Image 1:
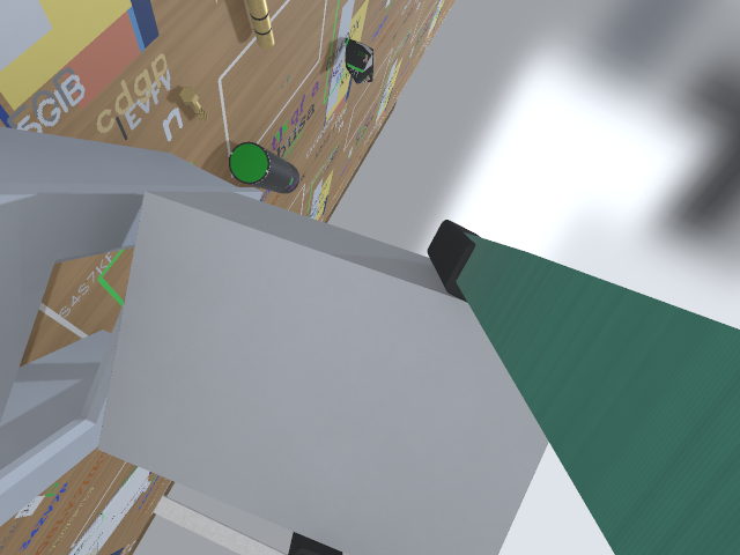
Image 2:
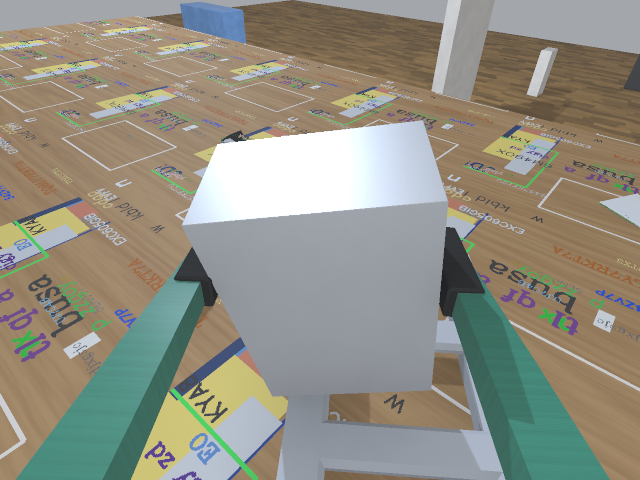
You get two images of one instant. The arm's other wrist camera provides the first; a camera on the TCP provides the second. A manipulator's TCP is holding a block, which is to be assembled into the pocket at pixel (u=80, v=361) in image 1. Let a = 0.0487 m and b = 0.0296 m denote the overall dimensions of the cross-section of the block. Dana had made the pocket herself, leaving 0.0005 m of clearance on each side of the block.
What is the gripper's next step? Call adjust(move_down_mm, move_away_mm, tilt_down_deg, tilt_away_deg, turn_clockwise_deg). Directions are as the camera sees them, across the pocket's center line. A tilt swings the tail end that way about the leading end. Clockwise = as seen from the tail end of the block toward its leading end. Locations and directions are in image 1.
adjust(17.0, 8.9, 5, 10, 2)
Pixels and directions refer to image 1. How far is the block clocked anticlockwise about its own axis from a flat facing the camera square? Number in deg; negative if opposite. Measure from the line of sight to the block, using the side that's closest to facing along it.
26
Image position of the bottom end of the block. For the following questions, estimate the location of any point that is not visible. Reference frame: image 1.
(172, 308)
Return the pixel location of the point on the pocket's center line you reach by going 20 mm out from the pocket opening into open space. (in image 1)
(167, 404)
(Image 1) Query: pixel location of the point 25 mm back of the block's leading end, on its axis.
(285, 350)
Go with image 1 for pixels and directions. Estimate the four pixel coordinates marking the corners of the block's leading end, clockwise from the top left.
(143, 190), (234, 192), (190, 384), (97, 449)
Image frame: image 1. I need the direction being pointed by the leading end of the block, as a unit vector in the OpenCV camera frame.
[-0.94, -0.33, 0.11]
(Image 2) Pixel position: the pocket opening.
(402, 379)
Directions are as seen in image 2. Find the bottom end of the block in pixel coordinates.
(349, 350)
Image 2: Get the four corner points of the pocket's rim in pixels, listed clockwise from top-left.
(333, 339), (464, 348), (485, 428), (328, 417)
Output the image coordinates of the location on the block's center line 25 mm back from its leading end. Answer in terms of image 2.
(340, 305)
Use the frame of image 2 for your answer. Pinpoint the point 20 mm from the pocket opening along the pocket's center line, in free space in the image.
(411, 344)
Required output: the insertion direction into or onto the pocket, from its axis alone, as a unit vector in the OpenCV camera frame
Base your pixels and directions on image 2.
[-0.03, 0.78, 0.62]
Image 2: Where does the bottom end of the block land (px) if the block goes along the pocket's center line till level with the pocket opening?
(347, 373)
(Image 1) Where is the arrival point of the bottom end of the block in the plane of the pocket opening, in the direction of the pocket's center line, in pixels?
(114, 280)
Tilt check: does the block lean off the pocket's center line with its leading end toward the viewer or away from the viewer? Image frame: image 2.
away
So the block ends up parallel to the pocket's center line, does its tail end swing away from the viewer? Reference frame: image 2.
yes
